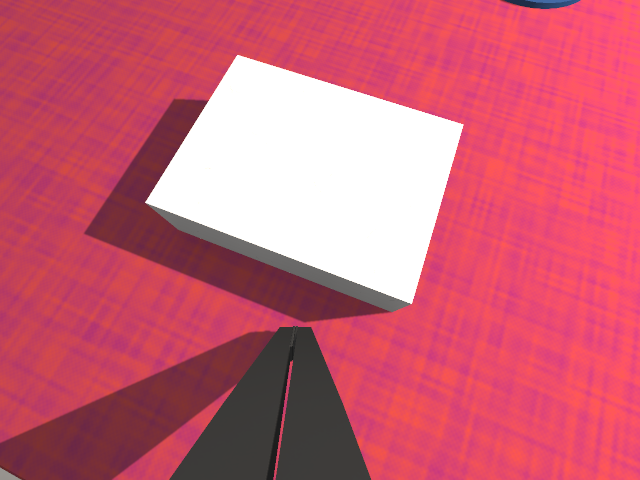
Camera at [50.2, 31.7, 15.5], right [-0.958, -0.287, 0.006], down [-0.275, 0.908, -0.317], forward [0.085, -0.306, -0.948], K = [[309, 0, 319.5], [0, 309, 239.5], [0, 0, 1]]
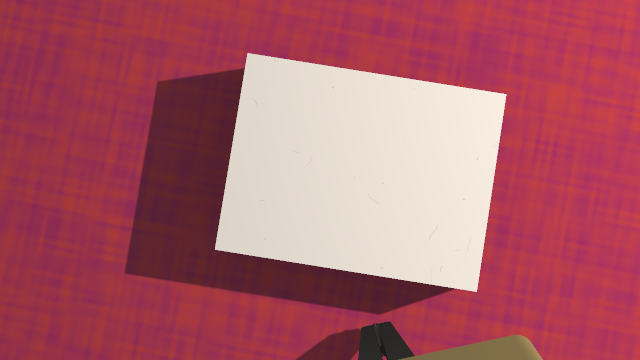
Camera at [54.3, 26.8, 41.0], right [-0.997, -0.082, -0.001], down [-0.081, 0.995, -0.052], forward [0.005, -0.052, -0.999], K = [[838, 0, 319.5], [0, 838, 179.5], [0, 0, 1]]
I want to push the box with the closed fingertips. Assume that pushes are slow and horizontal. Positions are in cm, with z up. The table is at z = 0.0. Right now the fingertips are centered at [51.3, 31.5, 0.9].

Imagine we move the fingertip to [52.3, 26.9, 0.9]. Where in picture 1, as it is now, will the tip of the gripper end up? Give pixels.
[305, 234]

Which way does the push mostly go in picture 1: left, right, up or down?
up

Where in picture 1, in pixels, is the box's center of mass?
[312, 180]

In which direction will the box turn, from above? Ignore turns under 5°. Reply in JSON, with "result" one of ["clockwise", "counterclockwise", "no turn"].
{"result": "no turn"}

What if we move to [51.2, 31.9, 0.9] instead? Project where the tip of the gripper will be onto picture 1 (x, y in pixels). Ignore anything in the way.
[294, 342]

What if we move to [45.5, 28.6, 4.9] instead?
[475, 294]
